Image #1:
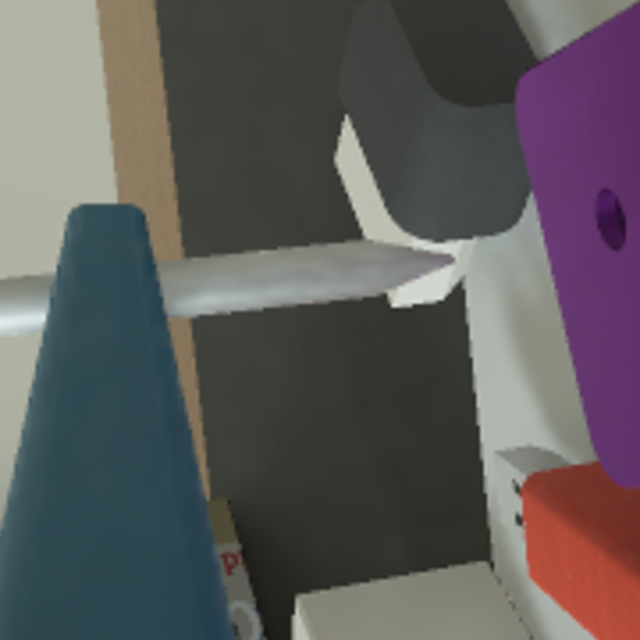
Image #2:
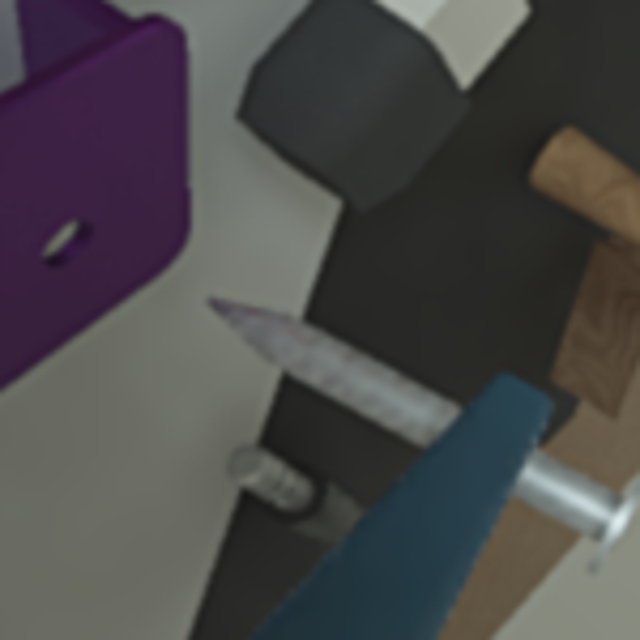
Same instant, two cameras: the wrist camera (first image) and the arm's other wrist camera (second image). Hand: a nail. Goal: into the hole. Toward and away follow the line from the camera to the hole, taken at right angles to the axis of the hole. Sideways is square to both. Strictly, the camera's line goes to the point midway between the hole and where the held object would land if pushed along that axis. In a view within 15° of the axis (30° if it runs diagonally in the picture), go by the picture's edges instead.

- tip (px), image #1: (453, 259)
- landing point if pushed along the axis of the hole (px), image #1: (602, 237)
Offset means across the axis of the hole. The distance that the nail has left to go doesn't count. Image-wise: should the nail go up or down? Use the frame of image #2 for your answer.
Down
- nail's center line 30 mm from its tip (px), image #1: (103, 296)
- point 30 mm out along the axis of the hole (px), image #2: (330, 415)
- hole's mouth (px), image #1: (610, 219)
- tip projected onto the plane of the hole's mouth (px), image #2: (90, 221)
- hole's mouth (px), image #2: (69, 244)
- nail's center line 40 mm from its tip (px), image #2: (580, 503)
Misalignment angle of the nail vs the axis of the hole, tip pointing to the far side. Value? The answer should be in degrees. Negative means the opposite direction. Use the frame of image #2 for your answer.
-5
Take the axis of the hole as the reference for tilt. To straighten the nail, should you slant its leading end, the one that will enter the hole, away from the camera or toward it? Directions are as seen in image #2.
away
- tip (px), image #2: (208, 299)
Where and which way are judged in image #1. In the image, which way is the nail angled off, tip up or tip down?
Tip down
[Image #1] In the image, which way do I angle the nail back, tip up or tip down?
Tip up
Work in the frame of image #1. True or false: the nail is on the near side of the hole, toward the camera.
False
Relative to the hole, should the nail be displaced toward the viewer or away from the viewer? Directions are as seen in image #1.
Toward the viewer
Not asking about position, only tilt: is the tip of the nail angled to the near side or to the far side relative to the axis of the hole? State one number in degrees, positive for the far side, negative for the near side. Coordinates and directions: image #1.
-6
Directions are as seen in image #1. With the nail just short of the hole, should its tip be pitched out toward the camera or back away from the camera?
Back away from the camera
